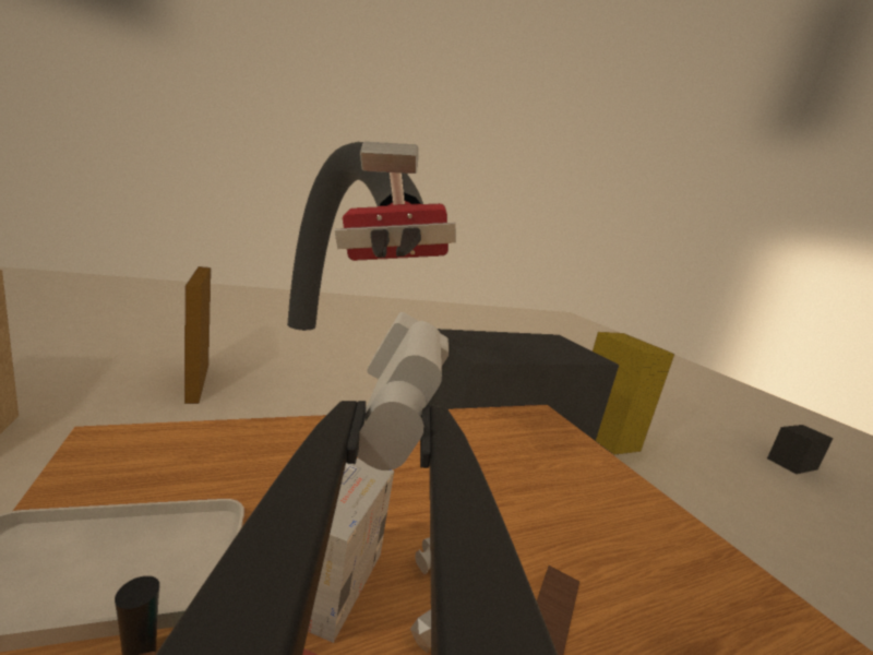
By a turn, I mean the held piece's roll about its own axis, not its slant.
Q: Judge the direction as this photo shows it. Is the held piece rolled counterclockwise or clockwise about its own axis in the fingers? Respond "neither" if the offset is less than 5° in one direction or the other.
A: Clockwise

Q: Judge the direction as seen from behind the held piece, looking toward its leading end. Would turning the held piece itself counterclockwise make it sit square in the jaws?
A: Yes

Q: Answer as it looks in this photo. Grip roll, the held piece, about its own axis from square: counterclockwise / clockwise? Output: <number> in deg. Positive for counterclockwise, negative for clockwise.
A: -26

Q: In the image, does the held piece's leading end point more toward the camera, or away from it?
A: Away

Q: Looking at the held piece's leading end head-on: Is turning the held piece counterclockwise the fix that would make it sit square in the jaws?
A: No
